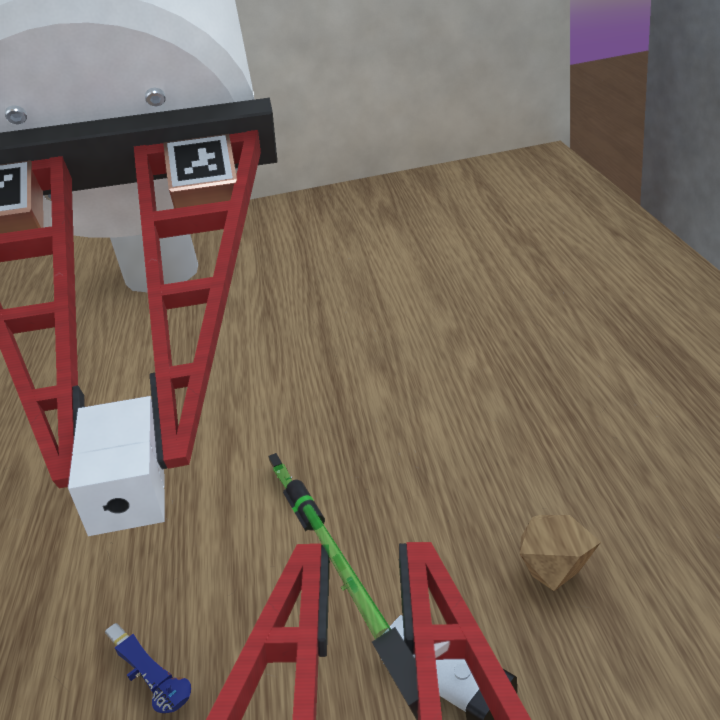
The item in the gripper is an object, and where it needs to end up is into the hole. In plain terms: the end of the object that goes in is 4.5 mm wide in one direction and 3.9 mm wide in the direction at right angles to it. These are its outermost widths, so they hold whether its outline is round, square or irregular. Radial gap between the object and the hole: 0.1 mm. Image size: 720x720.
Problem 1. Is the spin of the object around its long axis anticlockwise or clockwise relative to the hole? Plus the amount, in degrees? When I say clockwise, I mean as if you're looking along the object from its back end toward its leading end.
Anticlockwise, 13 deg
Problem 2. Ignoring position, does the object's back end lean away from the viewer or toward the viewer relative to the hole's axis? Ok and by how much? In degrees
Toward, 2 deg
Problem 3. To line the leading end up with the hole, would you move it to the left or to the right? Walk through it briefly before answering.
Leading end at (293, 485), hole at (117, 505)
Gap along the axis ≈ 0.6 mm
Pushed straight in, it lands at (293, 483)
Its miss has a component of 176.4 px to the right
Scale that way ≈ 5.11 px/mm
Offset = 176.4 / 5.11 = 34.5 mm
Final answer: Left
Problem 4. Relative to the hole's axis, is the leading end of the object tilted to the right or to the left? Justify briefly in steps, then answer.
Leading end at (293, 485)
30 mm back along its center line: (359, 596)
If it were straight, that would be at (316, 610)
The difference has a component of 44.9 px to the right
At about 5.68 px/mm, that's 44.9 / 5.68 = 7.9 mm
Its back end leans asin(7.9 / 30) = 15° that way, so its leading end points to the left
Final answer: Left
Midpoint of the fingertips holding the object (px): (364, 551)
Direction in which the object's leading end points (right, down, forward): [-0.45, -0.53, 0.72]
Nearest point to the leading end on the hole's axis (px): (117, 507)
